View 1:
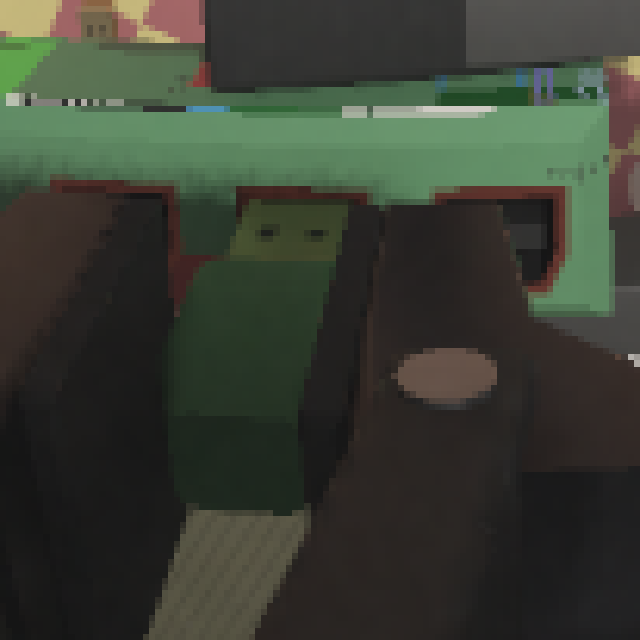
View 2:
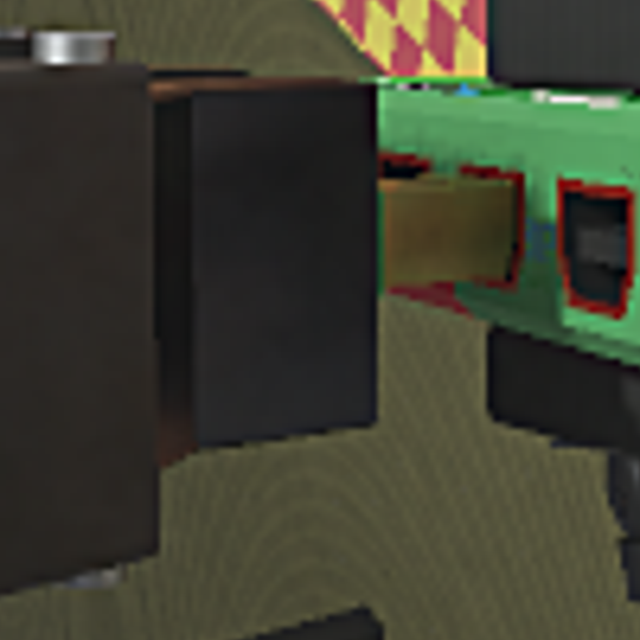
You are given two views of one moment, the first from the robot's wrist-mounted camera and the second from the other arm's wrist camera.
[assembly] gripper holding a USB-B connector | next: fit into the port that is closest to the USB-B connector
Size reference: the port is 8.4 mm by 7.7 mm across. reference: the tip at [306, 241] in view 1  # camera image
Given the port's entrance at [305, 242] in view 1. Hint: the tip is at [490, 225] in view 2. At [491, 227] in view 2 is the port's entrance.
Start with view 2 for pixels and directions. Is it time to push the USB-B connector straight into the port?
Yes. It's lined up and straight, so push it straight in.
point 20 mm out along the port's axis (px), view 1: [264, 383]
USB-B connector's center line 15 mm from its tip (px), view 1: [275, 343]
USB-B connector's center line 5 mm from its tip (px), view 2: [433, 229]
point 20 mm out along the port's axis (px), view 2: [254, 243]
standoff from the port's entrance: 0 mm
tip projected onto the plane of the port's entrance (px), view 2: [491, 225]
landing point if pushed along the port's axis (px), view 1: [306, 240]
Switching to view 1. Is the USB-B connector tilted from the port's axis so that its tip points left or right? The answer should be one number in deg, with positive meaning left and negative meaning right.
0
